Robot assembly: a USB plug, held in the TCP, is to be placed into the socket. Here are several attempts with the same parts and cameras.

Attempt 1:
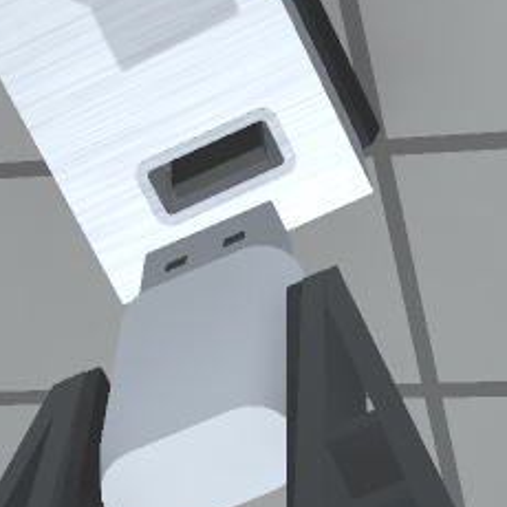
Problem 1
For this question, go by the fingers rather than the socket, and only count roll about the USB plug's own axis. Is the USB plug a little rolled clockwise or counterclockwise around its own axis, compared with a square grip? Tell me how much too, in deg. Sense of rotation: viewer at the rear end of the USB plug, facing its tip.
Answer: 0 degrees
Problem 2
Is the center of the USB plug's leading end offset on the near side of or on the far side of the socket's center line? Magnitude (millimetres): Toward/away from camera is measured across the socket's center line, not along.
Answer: Near side, 1.4 mm
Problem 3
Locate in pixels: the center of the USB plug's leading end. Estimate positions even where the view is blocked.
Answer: [218, 248]
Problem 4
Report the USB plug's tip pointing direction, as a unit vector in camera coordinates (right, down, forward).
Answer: [0.02, -0.38, 0.93]

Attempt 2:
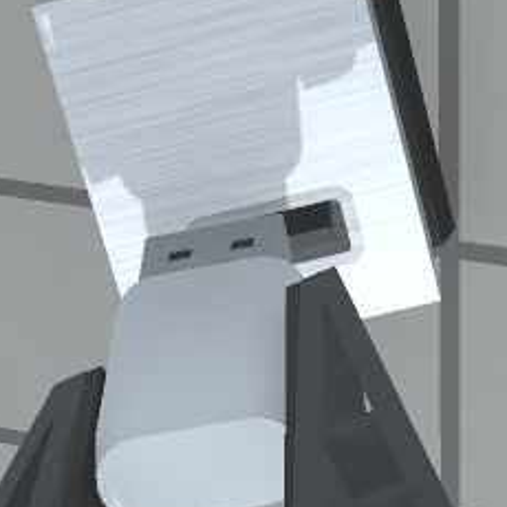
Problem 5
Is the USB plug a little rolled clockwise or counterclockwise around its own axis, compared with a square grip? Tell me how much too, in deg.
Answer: Clockwise, 14 degrees
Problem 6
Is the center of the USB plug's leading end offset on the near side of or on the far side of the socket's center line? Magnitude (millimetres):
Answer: Far side, 0.4 mm
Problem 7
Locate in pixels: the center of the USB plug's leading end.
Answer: [218, 248]
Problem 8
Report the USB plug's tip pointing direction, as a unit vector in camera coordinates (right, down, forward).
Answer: [0.02, -0.38, 0.93]

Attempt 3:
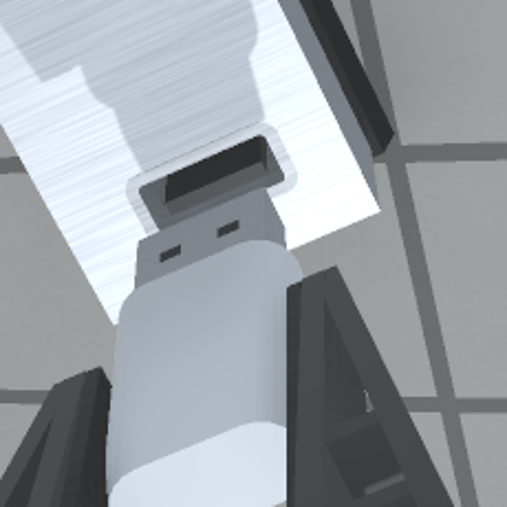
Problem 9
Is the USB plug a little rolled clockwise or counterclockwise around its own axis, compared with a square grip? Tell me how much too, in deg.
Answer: 0 degrees
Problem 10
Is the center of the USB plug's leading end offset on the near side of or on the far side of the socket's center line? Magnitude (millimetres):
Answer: Far side, 0.1 mm
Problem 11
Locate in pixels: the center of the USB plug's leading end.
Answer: [211, 234]
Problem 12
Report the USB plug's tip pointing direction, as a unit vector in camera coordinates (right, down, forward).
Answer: [-0.01, -0.43, 0.90]

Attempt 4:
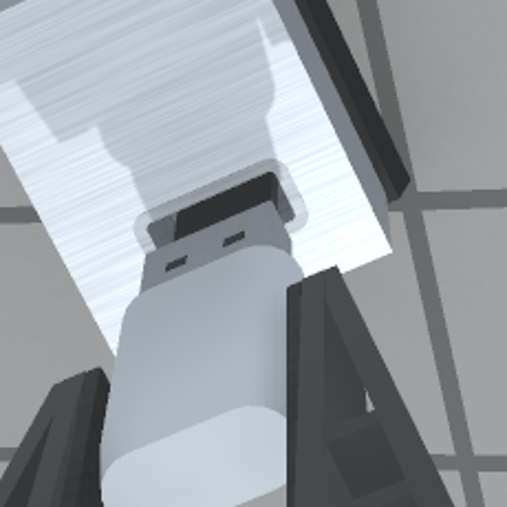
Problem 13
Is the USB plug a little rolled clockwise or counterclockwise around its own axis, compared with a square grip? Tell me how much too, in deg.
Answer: 0 degrees
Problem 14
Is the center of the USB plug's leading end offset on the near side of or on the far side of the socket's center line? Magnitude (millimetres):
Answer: 0.0 mm
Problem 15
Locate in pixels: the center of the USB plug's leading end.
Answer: [218, 248]
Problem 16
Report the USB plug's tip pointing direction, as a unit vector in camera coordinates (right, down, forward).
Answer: [0.02, -0.38, 0.93]

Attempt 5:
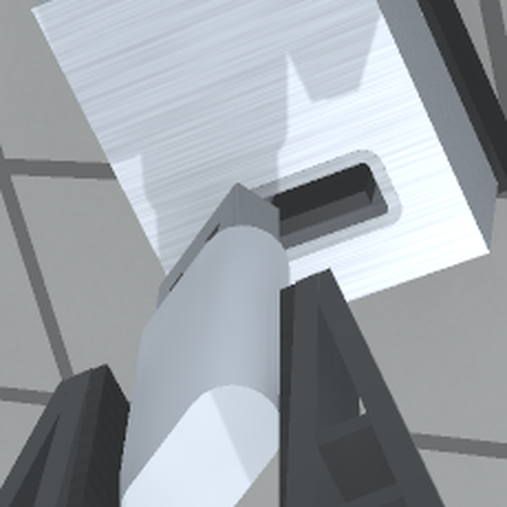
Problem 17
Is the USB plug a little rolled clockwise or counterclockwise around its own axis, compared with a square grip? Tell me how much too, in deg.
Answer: Counterclockwise, 30 degrees
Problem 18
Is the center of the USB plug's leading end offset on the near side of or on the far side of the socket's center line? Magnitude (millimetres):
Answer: Far side, 5.7 mm
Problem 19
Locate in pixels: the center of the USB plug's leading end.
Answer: [218, 248]
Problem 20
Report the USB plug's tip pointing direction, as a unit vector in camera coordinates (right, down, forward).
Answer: [0.02, -0.38, 0.93]

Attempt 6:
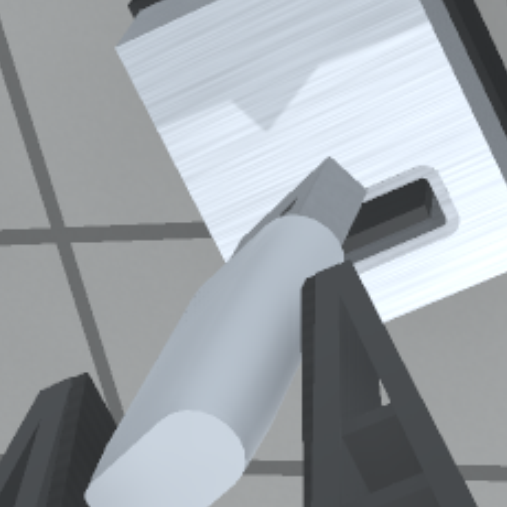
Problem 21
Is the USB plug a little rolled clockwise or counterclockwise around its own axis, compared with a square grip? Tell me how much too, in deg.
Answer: Counterclockwise, 24 degrees
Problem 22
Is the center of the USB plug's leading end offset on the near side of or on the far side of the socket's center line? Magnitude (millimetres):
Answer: Near side, 5.2 mm
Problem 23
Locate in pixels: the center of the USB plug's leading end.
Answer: [303, 215]
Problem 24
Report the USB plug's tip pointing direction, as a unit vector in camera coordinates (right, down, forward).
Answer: [0.26, -0.47, 0.85]

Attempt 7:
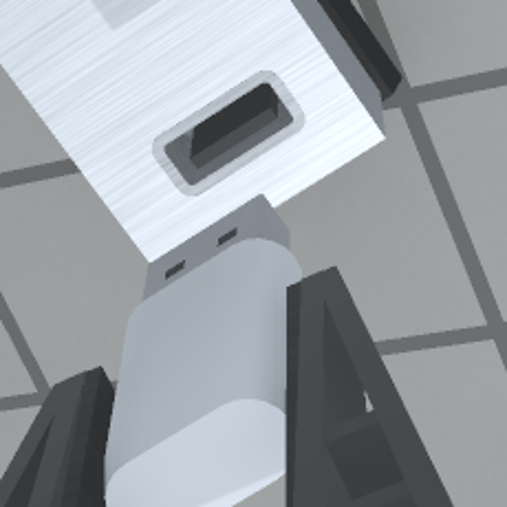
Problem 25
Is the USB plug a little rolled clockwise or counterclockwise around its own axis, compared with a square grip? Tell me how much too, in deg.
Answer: Counterclockwise, 9 degrees
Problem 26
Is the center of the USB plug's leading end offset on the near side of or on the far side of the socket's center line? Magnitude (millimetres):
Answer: 0.0 mm
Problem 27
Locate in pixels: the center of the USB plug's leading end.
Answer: [218, 248]
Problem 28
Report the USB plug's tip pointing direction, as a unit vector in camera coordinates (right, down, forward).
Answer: [0.02, -0.38, 0.93]

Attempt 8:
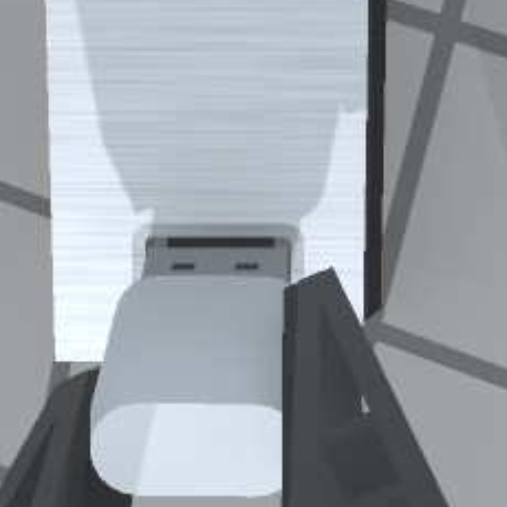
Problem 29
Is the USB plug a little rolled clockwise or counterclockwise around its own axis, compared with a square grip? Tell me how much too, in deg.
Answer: Clockwise, 25 degrees
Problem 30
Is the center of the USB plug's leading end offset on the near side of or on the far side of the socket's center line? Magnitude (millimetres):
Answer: Far side, 0.3 mm
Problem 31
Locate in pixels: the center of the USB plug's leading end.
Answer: [217, 272]
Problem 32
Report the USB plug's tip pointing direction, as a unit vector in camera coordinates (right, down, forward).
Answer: [0.02, -0.29, 0.96]
